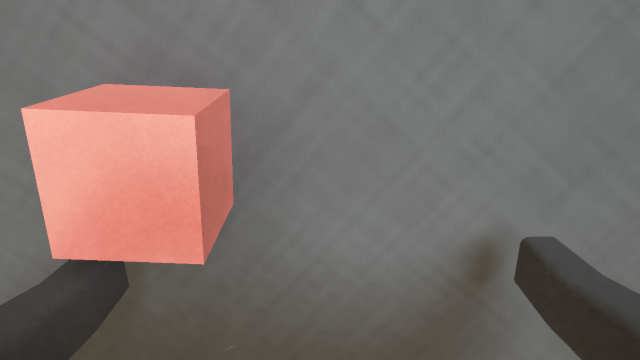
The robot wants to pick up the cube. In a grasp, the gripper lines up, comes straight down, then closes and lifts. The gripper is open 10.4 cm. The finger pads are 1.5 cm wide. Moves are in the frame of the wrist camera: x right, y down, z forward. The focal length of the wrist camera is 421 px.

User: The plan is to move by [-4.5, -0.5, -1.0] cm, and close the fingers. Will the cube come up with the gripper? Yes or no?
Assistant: Yes
